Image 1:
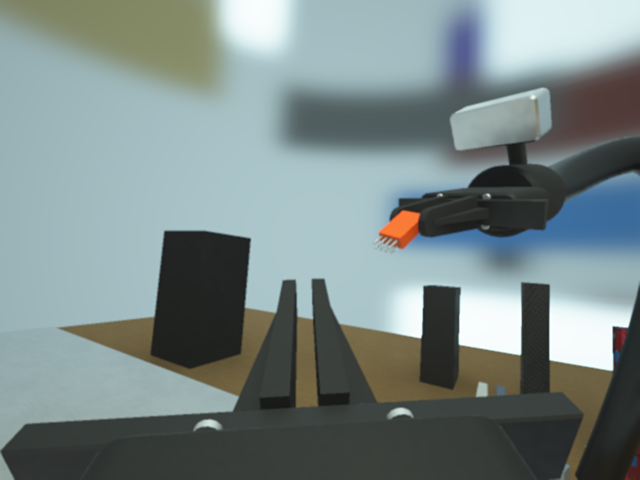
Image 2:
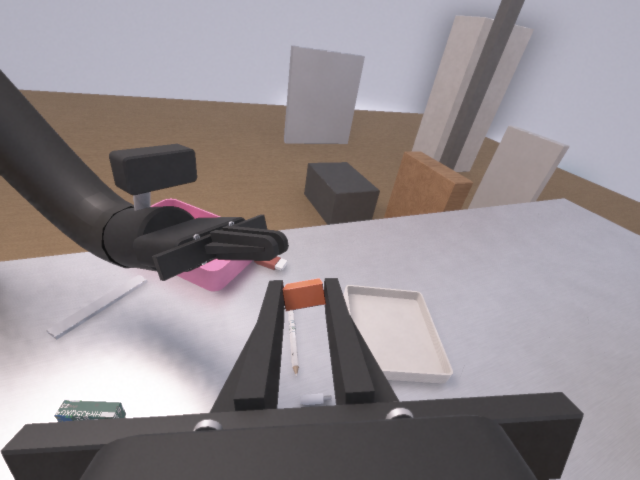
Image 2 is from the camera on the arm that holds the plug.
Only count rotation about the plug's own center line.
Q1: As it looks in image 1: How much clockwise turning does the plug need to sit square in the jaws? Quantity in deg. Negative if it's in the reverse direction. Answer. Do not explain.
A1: -7.5
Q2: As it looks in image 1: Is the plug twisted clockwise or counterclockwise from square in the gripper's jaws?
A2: clockwise
